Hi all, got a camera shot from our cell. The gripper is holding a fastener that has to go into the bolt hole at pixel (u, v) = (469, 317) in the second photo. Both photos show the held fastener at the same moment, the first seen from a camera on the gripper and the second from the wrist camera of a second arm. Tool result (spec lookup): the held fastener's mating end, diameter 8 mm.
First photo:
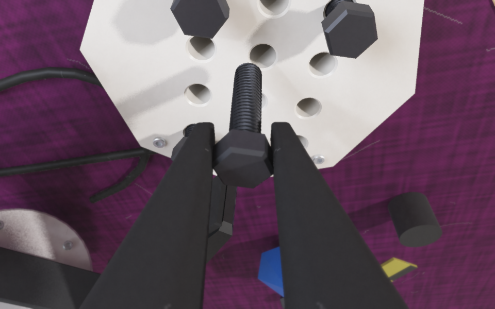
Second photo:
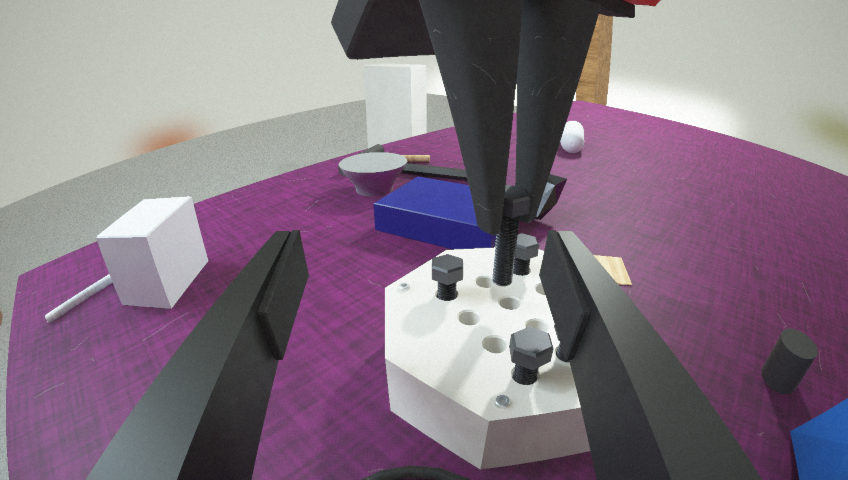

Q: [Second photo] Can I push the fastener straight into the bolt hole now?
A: No. Swing the fastener's tail end 3° away from the viewer, pivoting on its tip. Shift the fastener 11 mm to the left and 9 mm toward the viewer. Then push it straight in.
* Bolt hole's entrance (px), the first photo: [201, 49]
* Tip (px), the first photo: [248, 73]
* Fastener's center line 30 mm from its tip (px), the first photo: [244, 147]
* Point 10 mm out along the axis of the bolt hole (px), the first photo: [198, 65]
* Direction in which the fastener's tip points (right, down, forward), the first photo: [0.03, -0.73, 0.69]
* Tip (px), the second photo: [502, 280]
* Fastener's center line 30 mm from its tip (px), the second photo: [509, 210]
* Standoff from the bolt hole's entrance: 12 mm
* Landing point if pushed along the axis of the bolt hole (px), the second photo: [499, 305]
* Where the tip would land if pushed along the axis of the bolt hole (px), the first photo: [248, 53]
